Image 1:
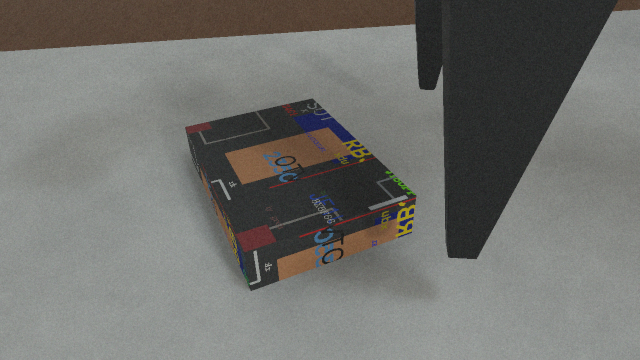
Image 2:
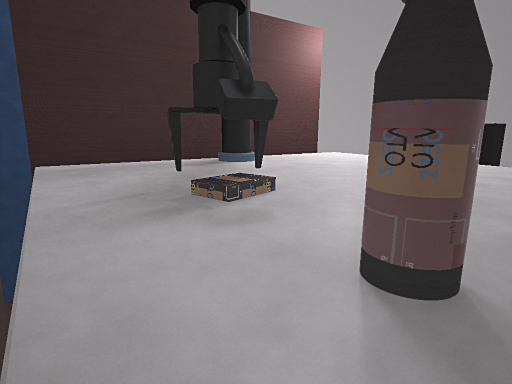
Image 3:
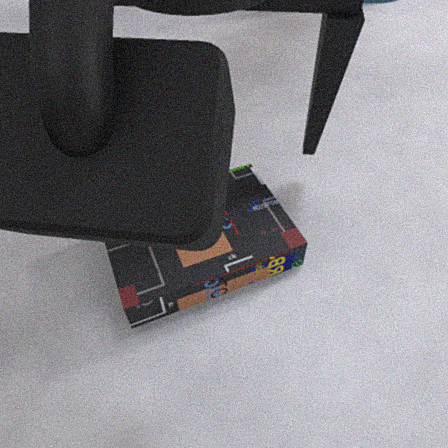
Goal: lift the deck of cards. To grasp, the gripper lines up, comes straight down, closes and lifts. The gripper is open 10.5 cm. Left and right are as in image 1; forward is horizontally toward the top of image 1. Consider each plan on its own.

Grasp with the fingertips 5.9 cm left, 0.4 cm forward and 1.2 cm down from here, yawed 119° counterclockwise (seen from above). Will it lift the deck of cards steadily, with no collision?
Yes

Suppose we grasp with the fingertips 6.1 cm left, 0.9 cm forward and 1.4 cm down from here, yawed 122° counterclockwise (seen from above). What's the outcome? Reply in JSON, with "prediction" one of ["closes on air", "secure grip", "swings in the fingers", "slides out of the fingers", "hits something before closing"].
{"prediction": "secure grip"}

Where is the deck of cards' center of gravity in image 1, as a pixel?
(287, 175)

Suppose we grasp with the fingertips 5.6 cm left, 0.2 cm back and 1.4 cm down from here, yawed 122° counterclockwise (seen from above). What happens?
It's held firmly, and lifts cleanly.

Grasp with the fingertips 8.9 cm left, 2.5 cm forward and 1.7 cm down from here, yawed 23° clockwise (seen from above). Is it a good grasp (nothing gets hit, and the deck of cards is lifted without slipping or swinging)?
No

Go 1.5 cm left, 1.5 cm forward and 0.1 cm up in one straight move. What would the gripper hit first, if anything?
Nothing

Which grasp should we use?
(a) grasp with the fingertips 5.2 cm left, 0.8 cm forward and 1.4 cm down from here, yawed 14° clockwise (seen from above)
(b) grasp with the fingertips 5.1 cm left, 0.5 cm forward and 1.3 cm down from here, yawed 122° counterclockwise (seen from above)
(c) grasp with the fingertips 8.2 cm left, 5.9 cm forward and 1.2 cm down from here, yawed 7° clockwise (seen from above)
(b)

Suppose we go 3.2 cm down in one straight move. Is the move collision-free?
No.
